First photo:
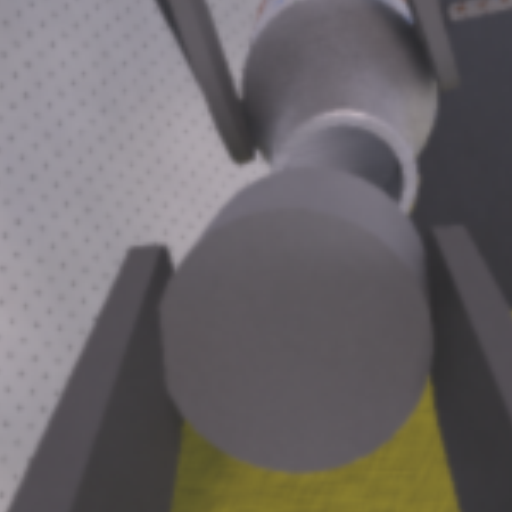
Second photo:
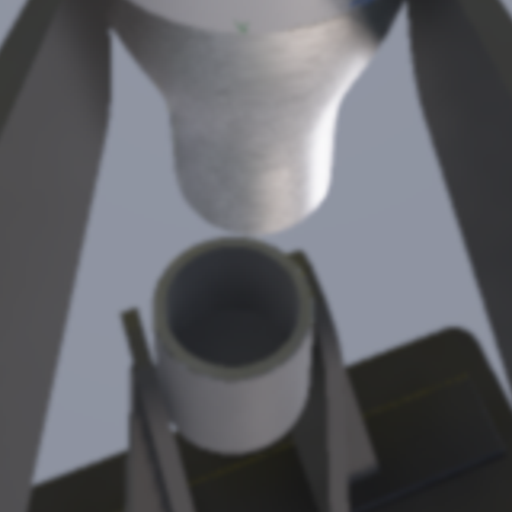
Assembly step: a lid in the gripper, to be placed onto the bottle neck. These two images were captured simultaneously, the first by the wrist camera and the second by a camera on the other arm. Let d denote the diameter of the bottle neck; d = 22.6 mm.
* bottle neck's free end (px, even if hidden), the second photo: x=252, y=164
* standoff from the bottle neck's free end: 39 mm

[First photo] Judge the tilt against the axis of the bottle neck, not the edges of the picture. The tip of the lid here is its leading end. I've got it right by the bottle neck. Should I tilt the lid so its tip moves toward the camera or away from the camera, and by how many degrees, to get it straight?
Tip toward the camera, 9°
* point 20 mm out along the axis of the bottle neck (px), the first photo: x=346, y=233
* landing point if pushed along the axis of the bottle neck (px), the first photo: x=313, y=173

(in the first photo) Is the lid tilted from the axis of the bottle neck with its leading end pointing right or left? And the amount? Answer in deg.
right, 4°

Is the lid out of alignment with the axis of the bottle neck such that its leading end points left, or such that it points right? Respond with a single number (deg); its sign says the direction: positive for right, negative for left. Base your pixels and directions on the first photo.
4
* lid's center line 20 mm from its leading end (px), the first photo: x=295, y=335
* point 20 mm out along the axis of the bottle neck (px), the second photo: x=252, y=230
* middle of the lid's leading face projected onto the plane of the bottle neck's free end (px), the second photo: x=228, y=184
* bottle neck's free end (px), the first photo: x=343, y=183
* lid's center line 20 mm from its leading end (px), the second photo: x=232, y=368
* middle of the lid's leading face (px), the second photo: x=232, y=303

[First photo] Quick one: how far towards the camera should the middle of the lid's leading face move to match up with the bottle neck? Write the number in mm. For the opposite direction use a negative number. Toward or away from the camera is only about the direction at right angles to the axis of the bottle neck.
-2

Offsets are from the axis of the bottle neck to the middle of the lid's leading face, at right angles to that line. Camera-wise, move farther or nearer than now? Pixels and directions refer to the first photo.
Farther
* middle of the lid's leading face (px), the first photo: x=311, y=281
